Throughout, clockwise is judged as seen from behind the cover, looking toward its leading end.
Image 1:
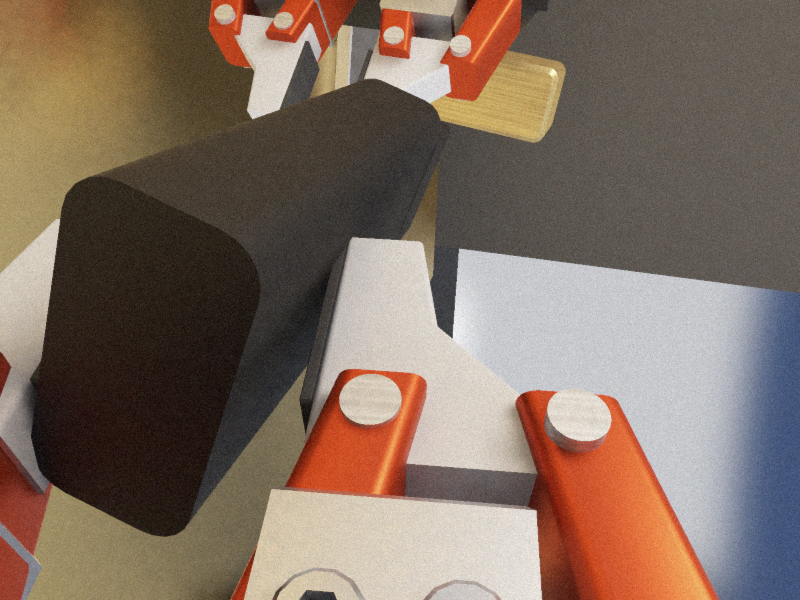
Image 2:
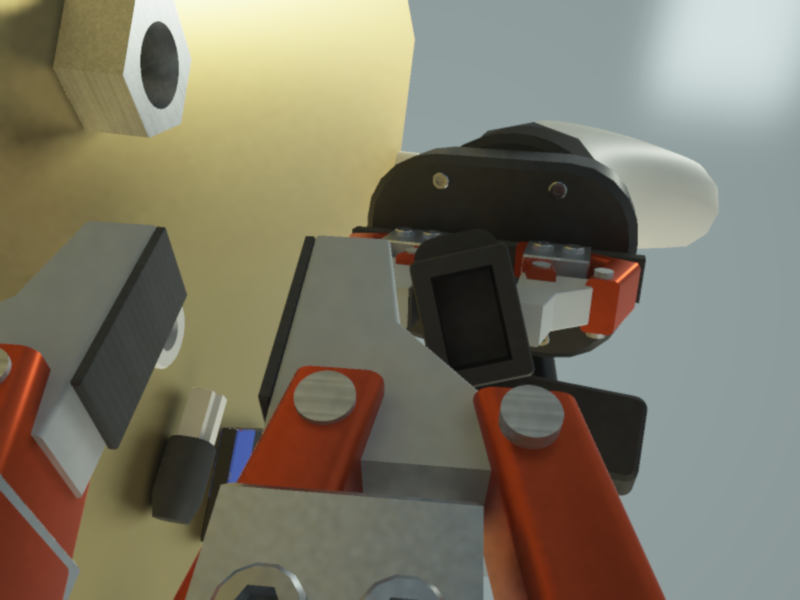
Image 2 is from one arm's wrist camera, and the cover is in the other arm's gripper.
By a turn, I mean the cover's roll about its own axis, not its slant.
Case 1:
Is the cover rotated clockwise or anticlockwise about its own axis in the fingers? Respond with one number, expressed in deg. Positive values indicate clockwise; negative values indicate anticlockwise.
20
